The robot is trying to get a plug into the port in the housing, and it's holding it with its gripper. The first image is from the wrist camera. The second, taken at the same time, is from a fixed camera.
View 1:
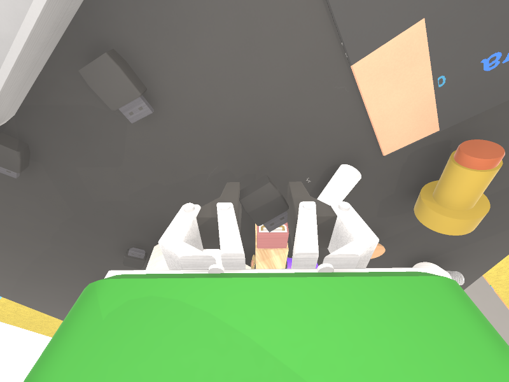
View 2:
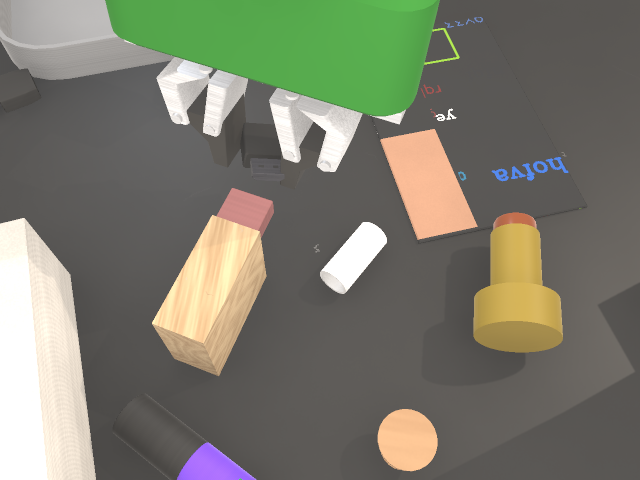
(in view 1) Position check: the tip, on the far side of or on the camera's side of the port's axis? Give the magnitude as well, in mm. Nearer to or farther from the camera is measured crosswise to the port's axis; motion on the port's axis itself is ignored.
camera's side, 4 mm
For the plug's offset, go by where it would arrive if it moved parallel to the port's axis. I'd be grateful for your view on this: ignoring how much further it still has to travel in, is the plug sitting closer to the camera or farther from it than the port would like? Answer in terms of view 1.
closer
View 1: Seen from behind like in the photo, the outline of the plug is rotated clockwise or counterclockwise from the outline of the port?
counterclockwise
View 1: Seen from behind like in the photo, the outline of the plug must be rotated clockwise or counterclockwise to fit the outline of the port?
clockwise
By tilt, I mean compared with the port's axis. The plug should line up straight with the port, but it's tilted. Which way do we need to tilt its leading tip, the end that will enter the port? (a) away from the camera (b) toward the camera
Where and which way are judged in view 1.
a
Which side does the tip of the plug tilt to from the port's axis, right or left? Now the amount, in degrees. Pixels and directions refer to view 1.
right, 31 deg
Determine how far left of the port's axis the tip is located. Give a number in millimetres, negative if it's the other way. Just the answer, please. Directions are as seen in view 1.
-4
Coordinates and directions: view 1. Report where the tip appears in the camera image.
(279, 223)
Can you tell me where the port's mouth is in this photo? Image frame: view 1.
(272, 227)
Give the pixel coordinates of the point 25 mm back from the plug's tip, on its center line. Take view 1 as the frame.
(256, 192)
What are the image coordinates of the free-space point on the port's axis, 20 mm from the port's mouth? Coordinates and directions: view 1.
(274, 204)
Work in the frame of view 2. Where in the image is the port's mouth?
(253, 199)
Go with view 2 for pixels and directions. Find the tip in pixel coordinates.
(268, 177)
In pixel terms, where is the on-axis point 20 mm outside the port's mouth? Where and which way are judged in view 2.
(272, 163)
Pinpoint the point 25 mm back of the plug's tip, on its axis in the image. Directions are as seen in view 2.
(262, 135)
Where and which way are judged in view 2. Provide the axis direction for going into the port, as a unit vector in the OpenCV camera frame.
[-0.36, 0.81, -0.46]
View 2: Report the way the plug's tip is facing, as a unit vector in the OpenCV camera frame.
[0.16, 0.80, -0.58]
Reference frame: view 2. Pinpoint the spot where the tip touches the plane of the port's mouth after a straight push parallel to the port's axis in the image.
(259, 195)
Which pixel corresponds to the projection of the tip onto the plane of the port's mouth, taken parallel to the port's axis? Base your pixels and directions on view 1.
(278, 234)
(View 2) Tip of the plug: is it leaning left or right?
Right.
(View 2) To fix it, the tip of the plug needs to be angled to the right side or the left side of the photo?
It needs to be angled to the left side.
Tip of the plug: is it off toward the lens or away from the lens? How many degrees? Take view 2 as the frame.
Toward the lens, 18°
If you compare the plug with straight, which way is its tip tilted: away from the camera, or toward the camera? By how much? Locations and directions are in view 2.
Toward the camera, 18 degrees
